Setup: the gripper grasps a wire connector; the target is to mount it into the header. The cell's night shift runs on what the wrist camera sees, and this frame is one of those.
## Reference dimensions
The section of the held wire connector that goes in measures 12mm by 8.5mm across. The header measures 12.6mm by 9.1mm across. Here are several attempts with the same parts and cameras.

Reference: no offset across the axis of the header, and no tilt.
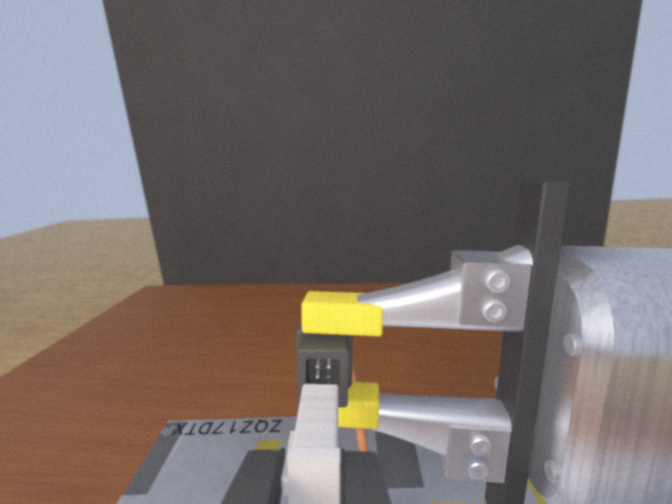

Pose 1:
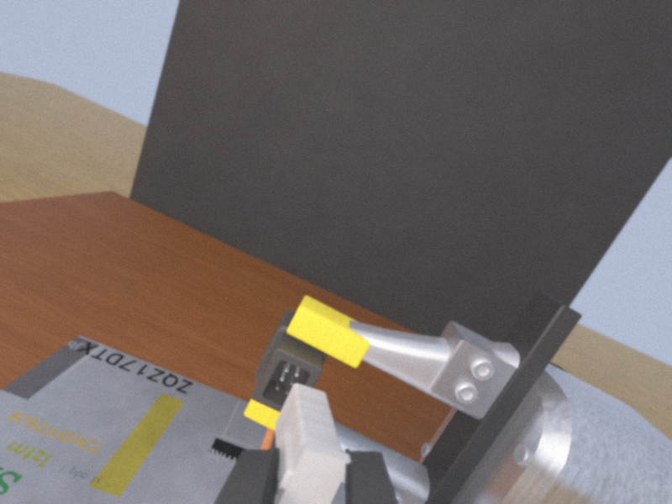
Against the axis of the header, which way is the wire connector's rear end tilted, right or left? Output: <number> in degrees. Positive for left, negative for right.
-11

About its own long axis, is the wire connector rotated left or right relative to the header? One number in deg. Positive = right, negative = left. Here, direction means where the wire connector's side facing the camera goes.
-2
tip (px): (300, 408)
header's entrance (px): (286, 385)
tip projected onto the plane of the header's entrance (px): (304, 382)
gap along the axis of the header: 11.0 mm

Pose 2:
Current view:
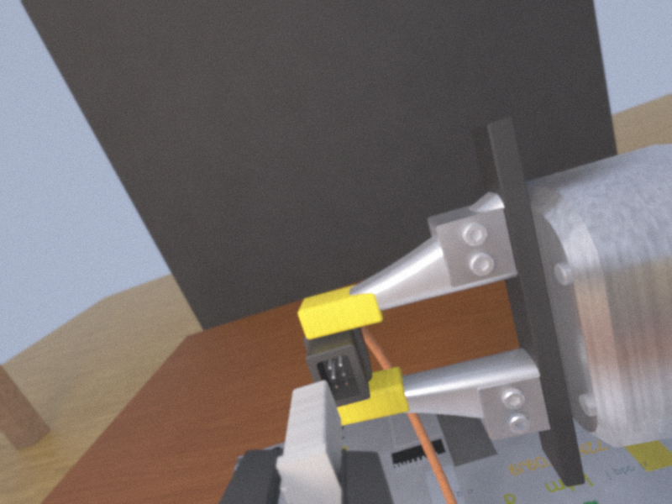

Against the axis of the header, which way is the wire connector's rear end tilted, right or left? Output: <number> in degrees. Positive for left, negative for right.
-2

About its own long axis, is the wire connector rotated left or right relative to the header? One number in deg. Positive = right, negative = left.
-1
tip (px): (317, 405)
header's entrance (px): (338, 378)
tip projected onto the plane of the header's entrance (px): (320, 376)
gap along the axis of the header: 12.5 mm
